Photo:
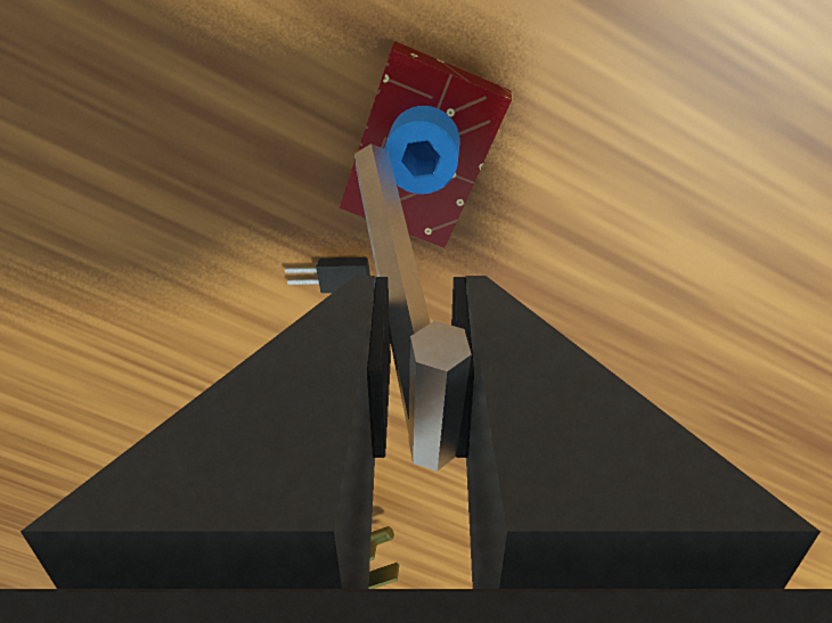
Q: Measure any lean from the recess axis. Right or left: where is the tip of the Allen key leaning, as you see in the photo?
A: left
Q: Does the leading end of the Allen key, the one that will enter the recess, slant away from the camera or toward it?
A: toward
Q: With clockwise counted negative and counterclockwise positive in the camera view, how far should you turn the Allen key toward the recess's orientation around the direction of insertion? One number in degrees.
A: -20°
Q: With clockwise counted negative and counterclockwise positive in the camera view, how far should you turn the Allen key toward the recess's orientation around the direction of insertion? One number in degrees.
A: -20°
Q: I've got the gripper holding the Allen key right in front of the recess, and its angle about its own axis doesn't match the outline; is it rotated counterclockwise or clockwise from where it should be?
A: It's rotated 20° counterclockwise from where it should be.
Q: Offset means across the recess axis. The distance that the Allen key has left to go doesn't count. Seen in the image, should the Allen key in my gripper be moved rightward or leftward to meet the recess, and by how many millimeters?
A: Rightward, 10 mm
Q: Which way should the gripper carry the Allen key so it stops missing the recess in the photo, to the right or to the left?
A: It should carry it to the right.
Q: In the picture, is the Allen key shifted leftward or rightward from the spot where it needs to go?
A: It's shifted leftward.
